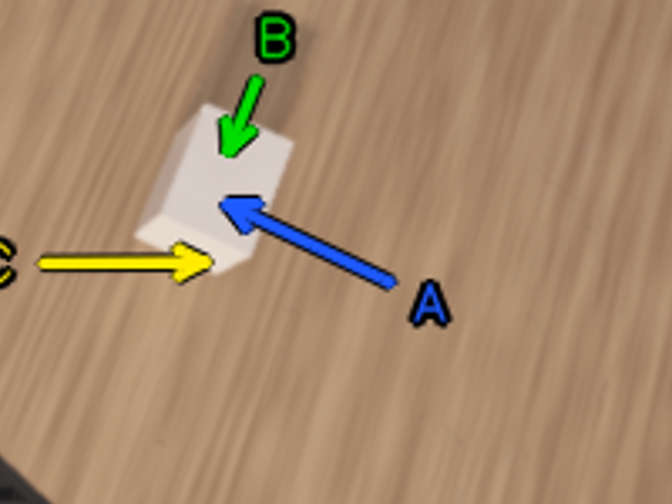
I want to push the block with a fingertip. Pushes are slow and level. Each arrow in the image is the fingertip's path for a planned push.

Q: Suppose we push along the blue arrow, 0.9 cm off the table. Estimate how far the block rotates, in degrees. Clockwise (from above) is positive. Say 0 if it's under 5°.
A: 0
